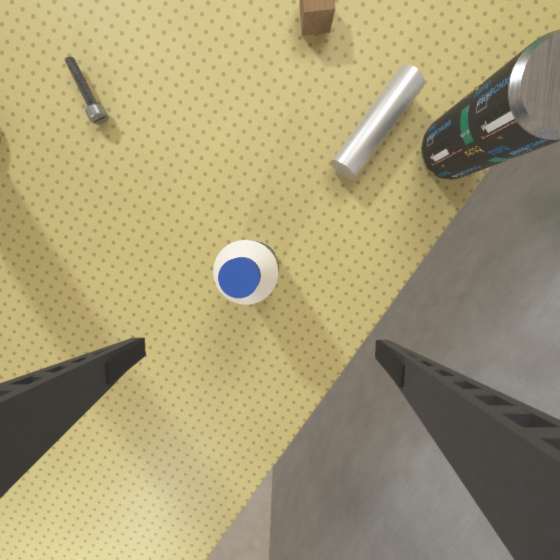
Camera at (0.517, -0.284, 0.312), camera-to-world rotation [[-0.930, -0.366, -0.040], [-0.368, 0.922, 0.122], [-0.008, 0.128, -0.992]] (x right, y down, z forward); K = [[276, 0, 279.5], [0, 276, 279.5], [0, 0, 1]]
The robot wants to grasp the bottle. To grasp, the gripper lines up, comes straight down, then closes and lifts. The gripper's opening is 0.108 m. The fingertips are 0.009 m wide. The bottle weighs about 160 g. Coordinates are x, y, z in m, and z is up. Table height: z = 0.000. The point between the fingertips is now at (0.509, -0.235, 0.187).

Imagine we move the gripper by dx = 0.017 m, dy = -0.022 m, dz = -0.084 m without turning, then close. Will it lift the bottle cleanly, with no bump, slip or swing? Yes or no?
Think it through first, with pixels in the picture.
Open fingertips: (187, 272) and (328, 273)
Their height above the table: 0.103 m
Way in: clear.
The fingers overlap it by 0.022 m from their tips.
Width at the pads: 0.030 m
Once gripped, the pads press on it about 20° from head-on.
Weight: about 160 g
Center of mass: (250, 269), 0.001 m horizontally from the middle of where it's gripped
The pads can hold that.
Answer: Yes

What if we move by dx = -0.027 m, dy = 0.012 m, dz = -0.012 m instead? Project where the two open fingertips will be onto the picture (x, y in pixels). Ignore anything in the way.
(198, 377) and (405, 379)

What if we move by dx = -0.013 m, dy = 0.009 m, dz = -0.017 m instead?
(179, 357) and (379, 359)

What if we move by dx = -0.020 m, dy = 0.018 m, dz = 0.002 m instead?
(171, 397) and (399, 400)

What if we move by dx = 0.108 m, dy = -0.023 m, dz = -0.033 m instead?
(5, 220) and (196, 221)

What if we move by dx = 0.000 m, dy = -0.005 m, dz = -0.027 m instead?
(171, 322) and (362, 323)

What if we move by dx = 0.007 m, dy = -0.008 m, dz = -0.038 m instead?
(169, 308) and (348, 309)

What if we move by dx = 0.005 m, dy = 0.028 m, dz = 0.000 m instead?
(119, 394) and (342, 396)

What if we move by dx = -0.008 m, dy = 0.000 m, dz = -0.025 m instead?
(181, 335) and (373, 337)
